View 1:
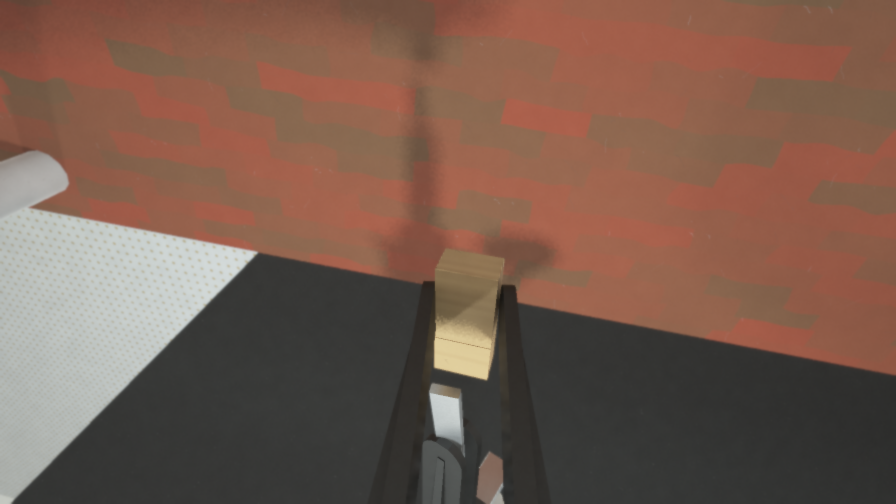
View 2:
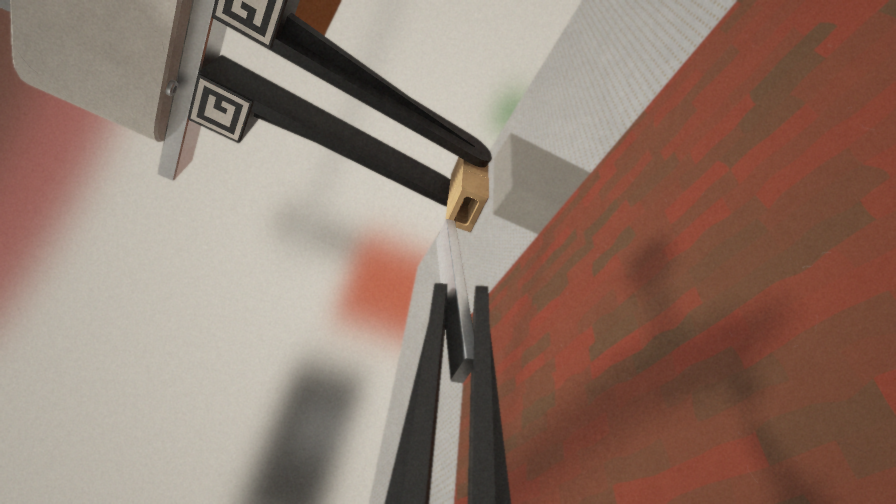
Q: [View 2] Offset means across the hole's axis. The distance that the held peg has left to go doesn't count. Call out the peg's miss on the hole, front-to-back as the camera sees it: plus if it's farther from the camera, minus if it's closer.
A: +2.7 mm
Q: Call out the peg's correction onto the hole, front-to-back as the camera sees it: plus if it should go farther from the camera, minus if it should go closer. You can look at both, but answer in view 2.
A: -2.7 mm
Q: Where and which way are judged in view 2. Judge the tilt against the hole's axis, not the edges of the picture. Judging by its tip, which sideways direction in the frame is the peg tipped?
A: Left
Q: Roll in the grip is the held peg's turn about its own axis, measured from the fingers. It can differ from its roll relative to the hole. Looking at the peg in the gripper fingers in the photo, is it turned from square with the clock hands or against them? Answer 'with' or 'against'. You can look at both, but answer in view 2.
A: with
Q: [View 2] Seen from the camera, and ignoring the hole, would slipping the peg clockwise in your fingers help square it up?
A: No
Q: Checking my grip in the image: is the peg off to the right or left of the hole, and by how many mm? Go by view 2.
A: Left, 6.4 mm
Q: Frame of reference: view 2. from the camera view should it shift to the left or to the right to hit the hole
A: to the right
